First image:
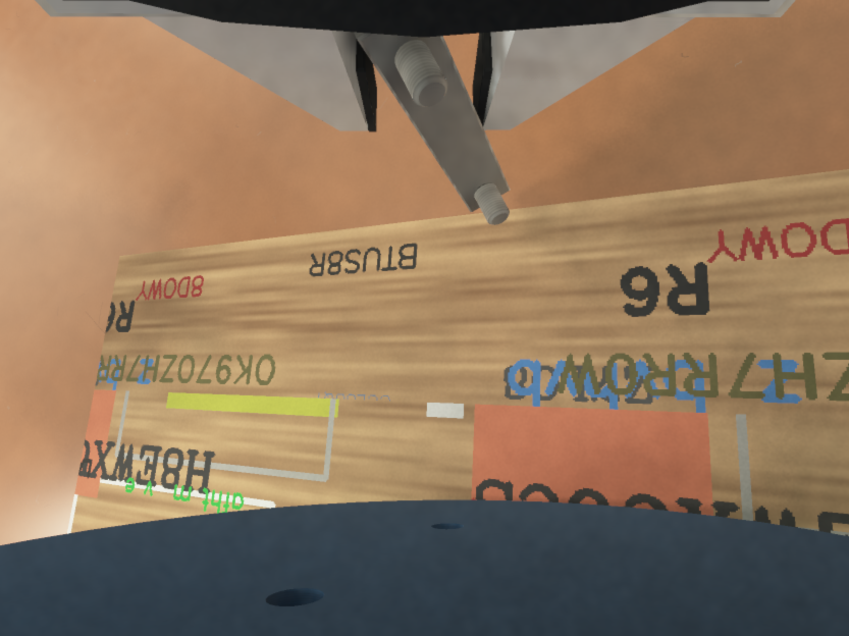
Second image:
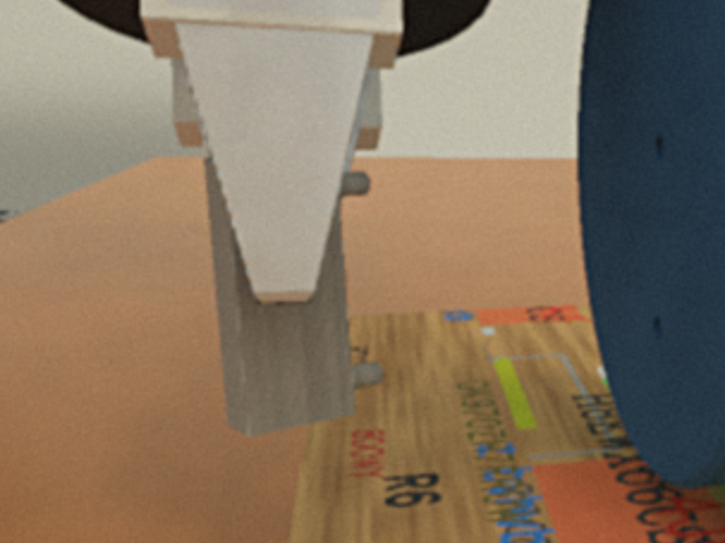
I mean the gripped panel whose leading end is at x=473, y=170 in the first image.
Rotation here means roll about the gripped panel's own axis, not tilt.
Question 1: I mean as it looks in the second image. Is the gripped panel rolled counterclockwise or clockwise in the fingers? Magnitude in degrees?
22° clockwise
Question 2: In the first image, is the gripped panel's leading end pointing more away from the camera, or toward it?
Toward
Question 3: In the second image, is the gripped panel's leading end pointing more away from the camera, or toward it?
Away
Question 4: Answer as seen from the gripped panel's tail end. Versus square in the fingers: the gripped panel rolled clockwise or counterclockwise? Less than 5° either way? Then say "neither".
Clockwise
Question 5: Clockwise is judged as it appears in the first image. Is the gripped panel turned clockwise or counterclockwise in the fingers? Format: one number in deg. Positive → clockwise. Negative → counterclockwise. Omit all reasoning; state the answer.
-22
